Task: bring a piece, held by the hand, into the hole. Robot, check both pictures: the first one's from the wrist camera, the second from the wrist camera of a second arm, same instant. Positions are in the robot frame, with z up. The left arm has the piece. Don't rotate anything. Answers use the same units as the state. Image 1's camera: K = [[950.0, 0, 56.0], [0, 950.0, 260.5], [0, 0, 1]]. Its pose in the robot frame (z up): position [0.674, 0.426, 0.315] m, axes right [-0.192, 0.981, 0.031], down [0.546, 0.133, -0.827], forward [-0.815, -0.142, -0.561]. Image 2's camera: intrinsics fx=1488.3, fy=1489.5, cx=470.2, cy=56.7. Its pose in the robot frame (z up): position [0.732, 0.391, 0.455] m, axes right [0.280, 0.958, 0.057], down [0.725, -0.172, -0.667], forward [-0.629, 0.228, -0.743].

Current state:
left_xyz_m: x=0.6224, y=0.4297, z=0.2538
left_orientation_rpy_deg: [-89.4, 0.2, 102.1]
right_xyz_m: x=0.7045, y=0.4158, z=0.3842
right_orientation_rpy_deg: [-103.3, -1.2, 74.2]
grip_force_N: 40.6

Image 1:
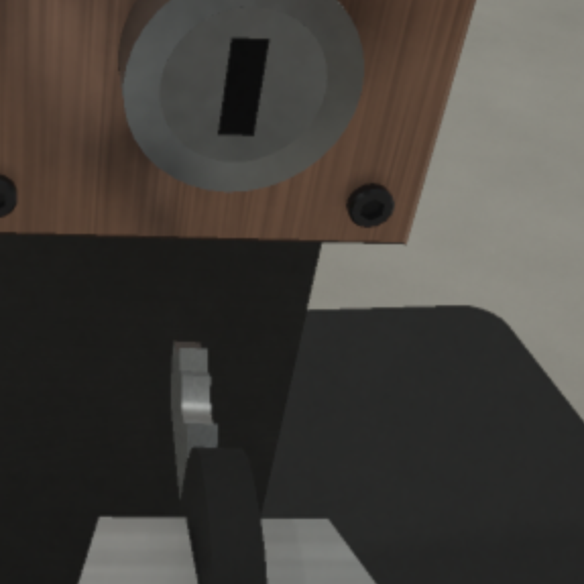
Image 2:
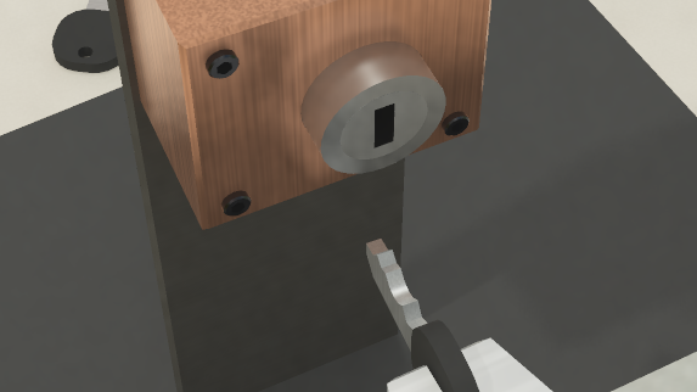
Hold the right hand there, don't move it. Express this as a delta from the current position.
x=0.0000, y=0.0000, z=0.0000
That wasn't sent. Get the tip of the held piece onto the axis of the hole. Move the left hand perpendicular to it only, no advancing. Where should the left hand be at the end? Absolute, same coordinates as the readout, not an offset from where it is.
x=0.6220, y=0.4317, z=0.2824
